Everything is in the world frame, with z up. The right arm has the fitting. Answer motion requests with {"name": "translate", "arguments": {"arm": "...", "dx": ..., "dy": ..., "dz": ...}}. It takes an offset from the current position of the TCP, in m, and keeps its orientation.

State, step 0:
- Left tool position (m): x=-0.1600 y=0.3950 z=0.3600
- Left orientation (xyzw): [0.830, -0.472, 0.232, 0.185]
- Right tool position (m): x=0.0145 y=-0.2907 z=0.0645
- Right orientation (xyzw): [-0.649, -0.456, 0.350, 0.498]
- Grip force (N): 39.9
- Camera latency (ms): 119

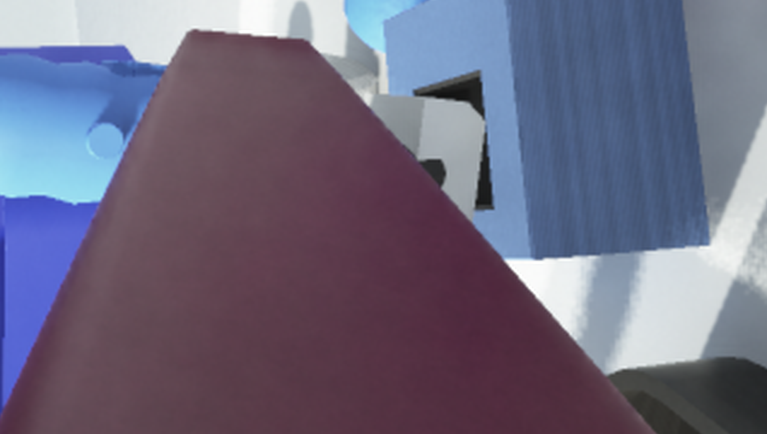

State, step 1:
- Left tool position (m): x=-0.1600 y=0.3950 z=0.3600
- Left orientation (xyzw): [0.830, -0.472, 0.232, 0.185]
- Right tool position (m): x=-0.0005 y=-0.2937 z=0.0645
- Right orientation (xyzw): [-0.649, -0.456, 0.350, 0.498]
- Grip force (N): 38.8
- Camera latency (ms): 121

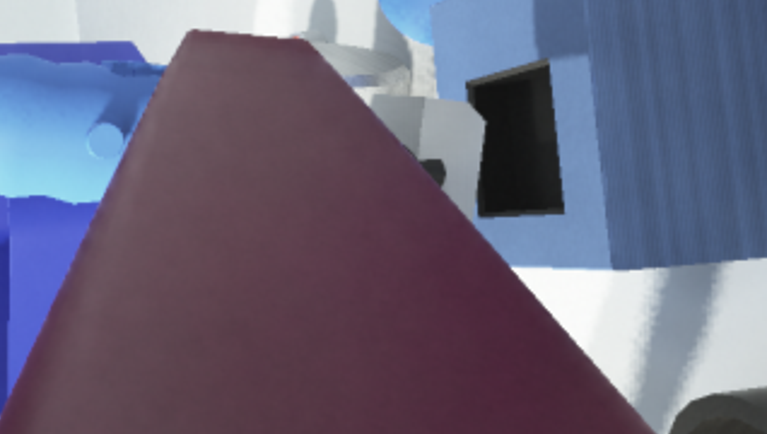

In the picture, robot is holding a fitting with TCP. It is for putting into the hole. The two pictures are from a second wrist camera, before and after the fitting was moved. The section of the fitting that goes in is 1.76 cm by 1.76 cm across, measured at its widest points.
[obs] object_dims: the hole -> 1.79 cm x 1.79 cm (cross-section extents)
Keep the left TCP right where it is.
{"name": "translate", "arguments": {"arm": "left", "dx": 0.0000, "dy": 0.0000, "dz": 0.0000}}
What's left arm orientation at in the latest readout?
[0.830, -0.472, 0.232, 0.185]
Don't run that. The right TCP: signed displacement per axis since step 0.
x=-0.0150 y=-0.0030 z=0.0000
